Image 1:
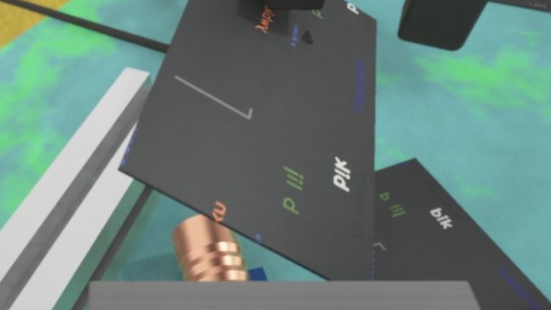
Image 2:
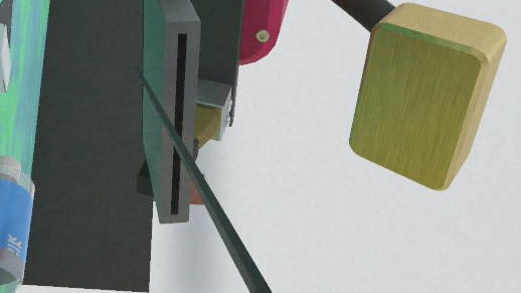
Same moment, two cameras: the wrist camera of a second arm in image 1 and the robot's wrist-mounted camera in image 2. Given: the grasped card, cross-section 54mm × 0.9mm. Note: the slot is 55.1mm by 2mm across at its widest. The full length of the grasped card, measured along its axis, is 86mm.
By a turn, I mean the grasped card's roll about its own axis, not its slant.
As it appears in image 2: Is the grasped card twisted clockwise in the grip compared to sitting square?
no

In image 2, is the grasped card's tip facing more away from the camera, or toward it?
away

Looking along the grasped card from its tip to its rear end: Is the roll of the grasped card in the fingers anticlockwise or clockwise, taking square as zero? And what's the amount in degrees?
clockwise, 27°
